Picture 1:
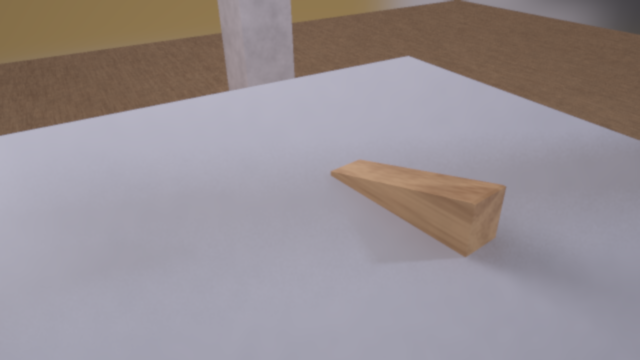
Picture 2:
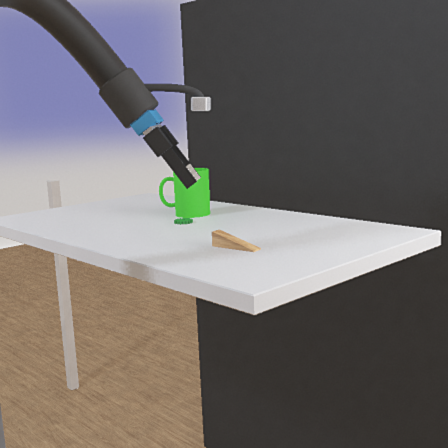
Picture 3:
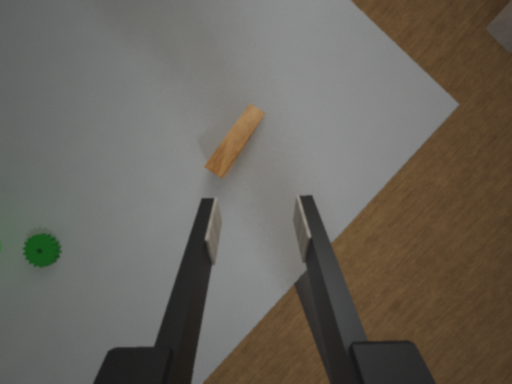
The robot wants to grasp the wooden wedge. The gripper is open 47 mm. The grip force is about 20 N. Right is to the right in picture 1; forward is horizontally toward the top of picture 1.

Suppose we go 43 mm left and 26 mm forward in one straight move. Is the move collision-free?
Yes
